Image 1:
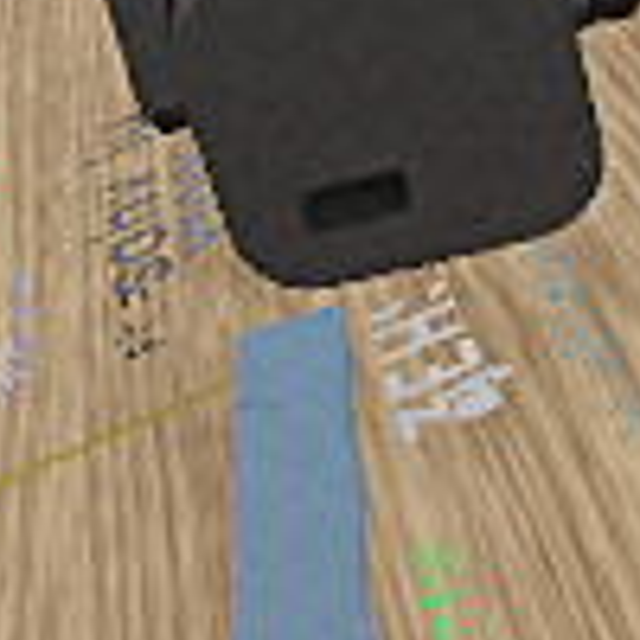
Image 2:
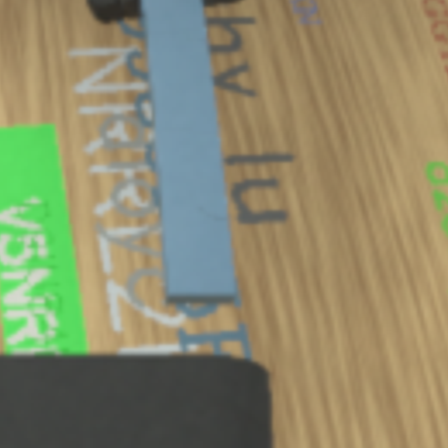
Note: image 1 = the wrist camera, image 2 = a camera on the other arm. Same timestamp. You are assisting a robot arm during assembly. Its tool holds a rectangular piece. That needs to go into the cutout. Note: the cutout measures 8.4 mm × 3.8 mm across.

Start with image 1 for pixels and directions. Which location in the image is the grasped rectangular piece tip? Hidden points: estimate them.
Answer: (292, 337)
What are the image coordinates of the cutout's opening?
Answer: (355, 202)
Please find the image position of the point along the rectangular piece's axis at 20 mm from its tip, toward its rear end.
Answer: (299, 506)
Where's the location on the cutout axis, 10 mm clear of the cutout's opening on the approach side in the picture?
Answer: (357, 267)
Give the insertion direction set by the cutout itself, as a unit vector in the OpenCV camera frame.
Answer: [0.12, -0.49, 0.87]
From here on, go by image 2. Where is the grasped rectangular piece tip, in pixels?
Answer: (200, 300)
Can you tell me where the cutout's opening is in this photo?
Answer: (155, 417)
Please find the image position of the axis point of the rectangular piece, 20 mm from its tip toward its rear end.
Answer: (186, 144)
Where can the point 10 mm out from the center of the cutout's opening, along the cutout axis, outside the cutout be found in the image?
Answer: (154, 327)
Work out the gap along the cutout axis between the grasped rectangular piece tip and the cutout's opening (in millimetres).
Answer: 14
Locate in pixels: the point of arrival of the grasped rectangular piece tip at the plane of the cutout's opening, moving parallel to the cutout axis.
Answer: (203, 422)
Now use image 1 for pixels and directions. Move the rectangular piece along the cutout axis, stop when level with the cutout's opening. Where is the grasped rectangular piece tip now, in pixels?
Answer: (295, 240)
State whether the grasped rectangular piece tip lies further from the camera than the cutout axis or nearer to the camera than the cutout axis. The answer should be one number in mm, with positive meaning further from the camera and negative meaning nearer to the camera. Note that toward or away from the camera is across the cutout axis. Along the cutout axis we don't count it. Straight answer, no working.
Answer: 3
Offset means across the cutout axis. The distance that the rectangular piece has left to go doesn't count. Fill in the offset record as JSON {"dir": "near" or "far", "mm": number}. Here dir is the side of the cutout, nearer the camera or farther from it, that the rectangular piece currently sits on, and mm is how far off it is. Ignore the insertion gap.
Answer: {"dir": "far", "mm": 3}
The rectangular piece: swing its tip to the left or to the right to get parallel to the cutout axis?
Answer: right
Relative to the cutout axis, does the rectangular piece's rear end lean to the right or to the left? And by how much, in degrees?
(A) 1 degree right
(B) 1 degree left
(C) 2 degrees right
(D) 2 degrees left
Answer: C
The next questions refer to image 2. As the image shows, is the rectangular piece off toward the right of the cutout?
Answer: Yes
